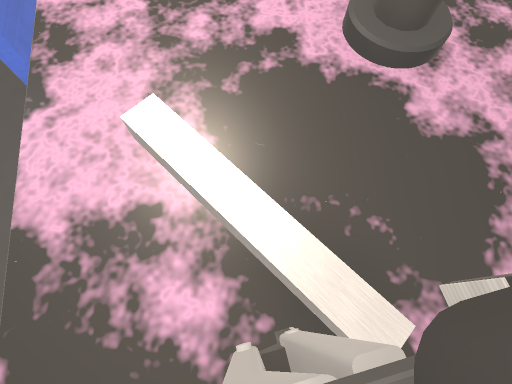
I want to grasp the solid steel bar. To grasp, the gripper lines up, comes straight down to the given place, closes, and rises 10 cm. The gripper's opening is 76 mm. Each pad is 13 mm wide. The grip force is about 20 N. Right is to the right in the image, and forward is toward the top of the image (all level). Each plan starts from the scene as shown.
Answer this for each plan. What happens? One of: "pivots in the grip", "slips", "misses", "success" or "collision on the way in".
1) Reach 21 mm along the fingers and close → pivots in the grip
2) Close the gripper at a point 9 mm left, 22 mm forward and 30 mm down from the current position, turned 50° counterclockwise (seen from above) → pivots in the grip
